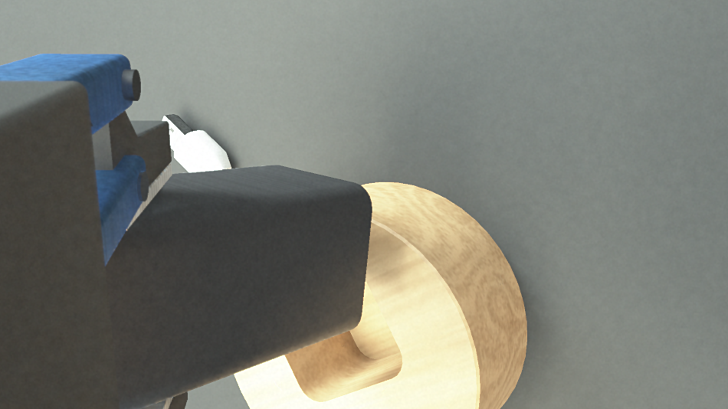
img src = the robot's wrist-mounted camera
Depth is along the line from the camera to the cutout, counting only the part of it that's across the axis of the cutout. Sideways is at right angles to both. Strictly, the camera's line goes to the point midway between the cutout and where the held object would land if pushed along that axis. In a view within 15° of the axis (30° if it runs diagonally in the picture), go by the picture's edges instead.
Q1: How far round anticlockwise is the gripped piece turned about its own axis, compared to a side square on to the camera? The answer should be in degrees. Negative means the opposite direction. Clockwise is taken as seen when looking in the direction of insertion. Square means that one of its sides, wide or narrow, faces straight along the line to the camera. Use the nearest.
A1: -23

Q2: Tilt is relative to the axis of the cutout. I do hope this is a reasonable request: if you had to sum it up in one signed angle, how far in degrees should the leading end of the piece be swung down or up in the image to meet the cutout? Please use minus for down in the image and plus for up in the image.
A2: +8°

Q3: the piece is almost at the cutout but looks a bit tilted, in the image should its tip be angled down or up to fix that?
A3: its tip should be angled up.

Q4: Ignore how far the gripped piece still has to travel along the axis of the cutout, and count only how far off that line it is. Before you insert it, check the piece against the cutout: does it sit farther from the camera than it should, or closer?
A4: Closer

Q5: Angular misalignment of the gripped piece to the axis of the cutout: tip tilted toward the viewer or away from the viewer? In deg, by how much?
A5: 3 deg toward

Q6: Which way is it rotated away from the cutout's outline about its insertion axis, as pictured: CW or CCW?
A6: CW

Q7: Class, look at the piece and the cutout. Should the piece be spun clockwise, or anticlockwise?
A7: anticlockwise
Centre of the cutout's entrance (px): (326, 327)
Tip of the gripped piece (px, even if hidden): (312, 244)
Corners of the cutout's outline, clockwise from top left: (252, 288), (345, 240), (410, 372), (309, 407)
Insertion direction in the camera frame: [0.53, -0.20, 0.82]
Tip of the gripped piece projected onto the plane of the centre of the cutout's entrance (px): (342, 231)
